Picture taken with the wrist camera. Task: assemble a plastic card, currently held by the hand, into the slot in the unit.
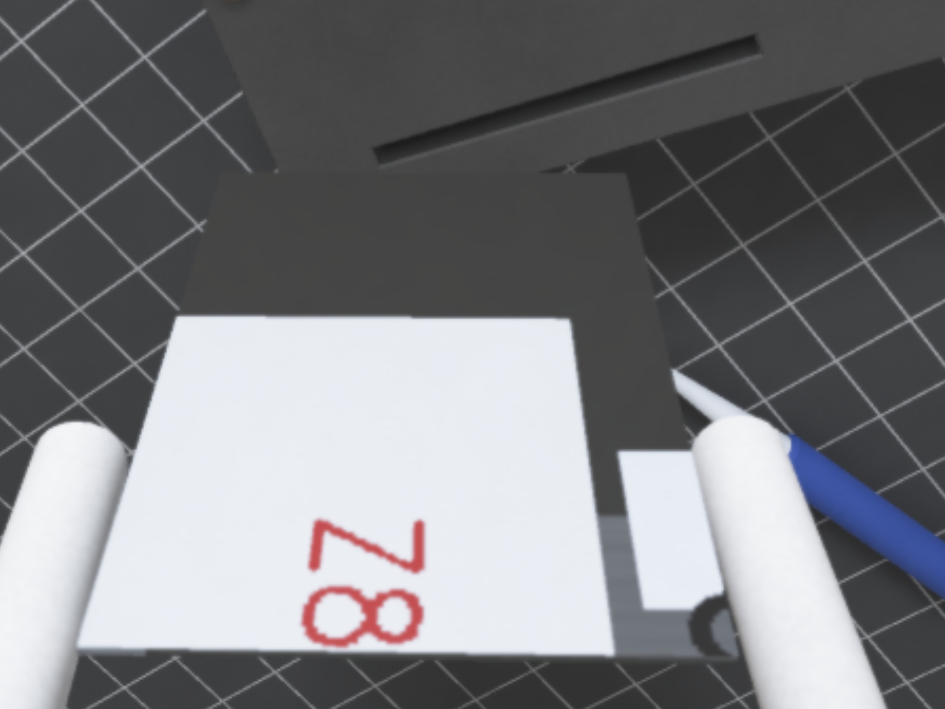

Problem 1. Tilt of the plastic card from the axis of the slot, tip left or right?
left

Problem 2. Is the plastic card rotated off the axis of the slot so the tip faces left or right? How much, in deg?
left, 2.6 degrees

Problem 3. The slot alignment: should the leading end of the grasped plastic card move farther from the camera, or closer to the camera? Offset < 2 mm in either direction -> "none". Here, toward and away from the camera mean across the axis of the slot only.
closer

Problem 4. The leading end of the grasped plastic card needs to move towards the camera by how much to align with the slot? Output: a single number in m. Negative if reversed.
0.004

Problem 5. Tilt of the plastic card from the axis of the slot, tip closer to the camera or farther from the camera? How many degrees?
farther, 1.2 degrees

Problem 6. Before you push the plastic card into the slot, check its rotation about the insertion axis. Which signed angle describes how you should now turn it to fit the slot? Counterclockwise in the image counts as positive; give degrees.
+19.6°

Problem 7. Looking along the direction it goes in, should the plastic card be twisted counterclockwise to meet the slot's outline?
Yes.
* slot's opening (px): (561, 103)
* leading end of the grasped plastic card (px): (422, 175)
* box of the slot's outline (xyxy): [372, 35, 760, 166]
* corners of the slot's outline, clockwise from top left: (372, 149), (755, 35), (760, 54), (379, 166)
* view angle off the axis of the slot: 25.6 degrees
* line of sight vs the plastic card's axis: 27.2 degrees
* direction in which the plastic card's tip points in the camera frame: [0.03, -0.42, 0.91]
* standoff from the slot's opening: 0.015 m
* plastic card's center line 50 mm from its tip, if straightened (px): (392, 403)
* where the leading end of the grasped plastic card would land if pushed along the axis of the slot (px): (429, 124)
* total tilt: 2.9 degrees
